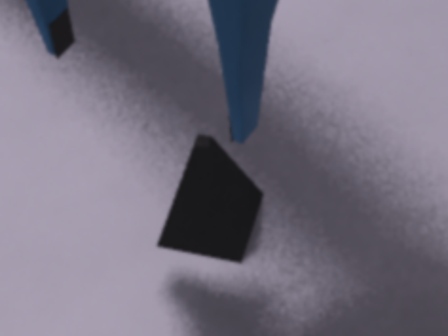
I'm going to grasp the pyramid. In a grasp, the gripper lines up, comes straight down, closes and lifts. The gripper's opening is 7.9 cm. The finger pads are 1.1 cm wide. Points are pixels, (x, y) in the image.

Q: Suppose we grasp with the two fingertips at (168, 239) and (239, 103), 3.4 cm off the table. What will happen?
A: It's held firmly, and lifts cleanly.
